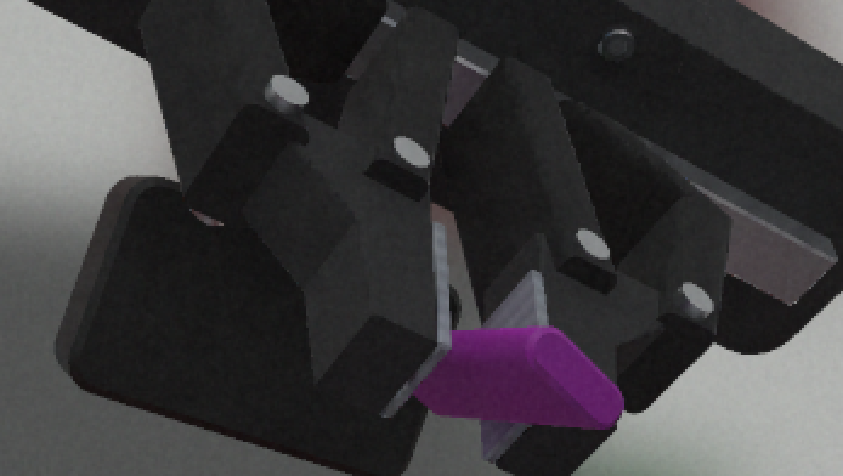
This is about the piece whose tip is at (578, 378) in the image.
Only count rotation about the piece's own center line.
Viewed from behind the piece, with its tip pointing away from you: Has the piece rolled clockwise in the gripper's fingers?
No
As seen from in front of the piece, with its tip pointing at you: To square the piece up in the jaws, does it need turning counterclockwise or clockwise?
Counterclockwise
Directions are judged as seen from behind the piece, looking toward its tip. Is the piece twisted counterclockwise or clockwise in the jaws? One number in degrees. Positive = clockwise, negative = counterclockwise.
-19
